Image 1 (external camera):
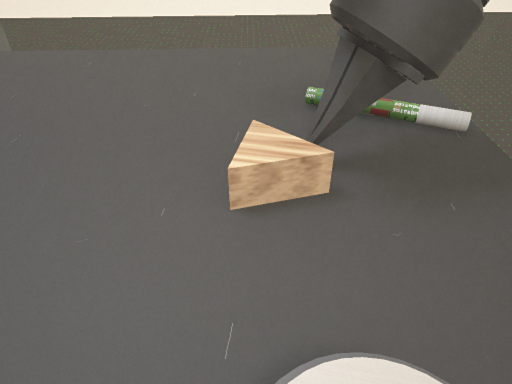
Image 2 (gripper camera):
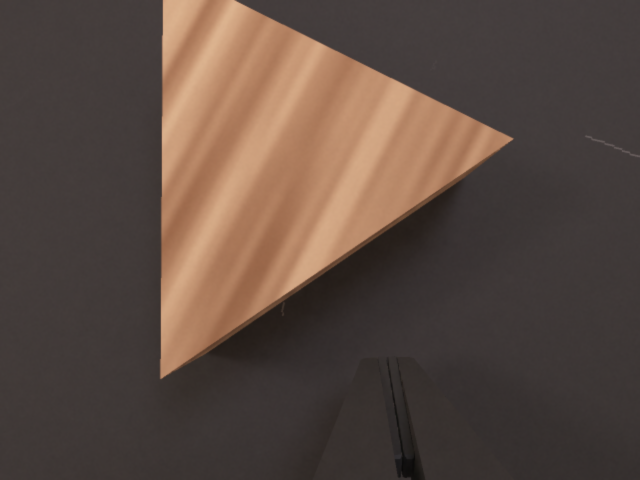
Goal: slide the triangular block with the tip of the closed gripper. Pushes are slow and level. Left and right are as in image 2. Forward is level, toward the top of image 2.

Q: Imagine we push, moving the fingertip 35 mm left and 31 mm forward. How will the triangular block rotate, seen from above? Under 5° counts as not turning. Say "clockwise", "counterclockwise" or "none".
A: clockwise

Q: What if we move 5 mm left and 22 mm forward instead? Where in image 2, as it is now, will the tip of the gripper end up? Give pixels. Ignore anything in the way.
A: [358, 246]

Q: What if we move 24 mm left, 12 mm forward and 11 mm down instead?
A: [261, 298]

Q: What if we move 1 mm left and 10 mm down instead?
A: [377, 358]

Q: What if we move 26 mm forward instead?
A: [385, 222]

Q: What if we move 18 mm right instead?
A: [487, 365]
